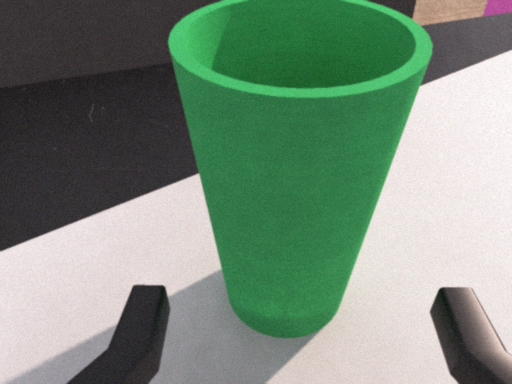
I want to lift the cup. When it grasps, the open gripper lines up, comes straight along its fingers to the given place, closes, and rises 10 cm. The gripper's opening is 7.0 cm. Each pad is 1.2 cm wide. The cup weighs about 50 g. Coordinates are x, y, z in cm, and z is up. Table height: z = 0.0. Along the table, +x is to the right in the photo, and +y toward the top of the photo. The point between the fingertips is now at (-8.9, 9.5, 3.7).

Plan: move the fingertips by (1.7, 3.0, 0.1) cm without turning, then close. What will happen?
A finger hits the cup on the way in.

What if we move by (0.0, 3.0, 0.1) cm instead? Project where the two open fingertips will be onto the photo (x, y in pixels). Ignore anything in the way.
(181, 216) and (406, 217)

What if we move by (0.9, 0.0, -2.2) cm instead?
(207, 343) and (445, 345)
